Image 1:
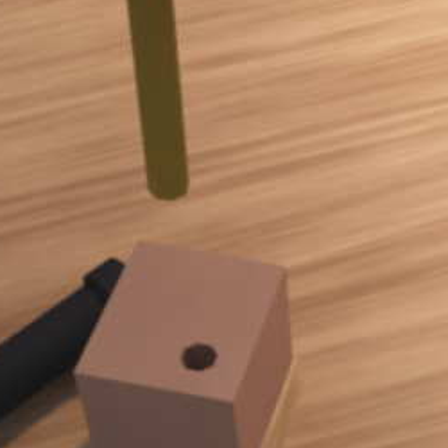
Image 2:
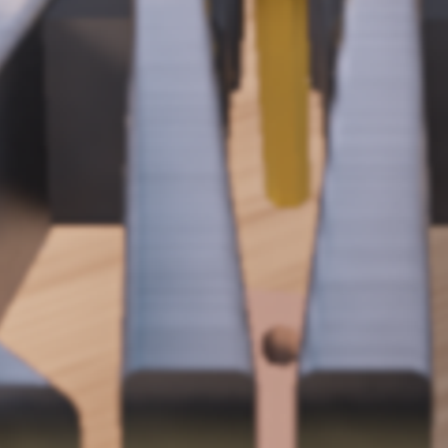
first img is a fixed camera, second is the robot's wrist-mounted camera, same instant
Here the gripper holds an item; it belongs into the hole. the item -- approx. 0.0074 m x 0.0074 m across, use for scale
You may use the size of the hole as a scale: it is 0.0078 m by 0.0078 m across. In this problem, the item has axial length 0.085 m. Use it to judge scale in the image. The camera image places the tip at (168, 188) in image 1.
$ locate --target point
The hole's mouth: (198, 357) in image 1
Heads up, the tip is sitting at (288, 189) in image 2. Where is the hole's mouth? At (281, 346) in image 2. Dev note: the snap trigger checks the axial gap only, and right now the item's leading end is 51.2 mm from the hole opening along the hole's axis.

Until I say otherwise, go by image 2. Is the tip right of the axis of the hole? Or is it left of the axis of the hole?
Right

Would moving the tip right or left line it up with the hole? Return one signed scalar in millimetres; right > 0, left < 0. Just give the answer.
-1

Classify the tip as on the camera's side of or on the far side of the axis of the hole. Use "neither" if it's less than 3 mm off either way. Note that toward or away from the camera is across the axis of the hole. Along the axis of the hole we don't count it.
neither

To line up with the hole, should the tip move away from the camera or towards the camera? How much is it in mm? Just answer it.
0 mm

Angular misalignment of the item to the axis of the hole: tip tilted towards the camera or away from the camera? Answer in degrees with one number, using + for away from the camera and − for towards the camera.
2

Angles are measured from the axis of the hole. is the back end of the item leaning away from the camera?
no

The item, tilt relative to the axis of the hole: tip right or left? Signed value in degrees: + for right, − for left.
2

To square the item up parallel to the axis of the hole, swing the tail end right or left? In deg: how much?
Right, 2°
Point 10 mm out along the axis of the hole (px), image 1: (194, 327)
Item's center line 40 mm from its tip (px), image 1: (151, 16)
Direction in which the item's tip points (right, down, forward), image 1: [-0.10, 0.67, 0.73]
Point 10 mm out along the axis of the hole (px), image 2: (281, 318)
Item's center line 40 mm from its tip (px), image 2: (281, 40)
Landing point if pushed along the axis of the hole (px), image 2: (286, 346)
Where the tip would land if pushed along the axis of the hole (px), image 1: (194, 356)
